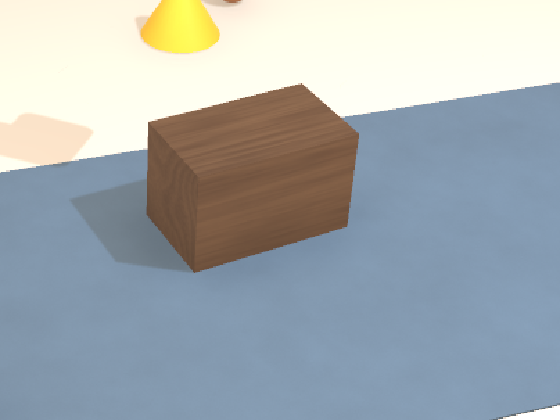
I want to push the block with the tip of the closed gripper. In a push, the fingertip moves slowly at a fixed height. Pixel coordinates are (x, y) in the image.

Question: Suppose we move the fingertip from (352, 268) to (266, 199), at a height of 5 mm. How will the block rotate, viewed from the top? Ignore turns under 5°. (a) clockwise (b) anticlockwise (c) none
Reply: b
